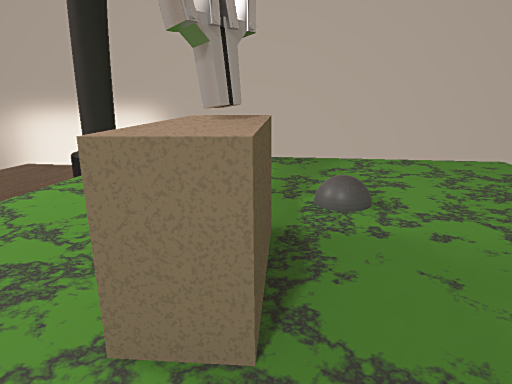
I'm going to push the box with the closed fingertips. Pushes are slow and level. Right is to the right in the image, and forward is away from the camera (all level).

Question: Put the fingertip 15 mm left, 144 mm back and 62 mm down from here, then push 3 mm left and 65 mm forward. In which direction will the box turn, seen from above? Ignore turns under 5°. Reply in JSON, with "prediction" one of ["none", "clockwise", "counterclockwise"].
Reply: {"prediction": "none"}
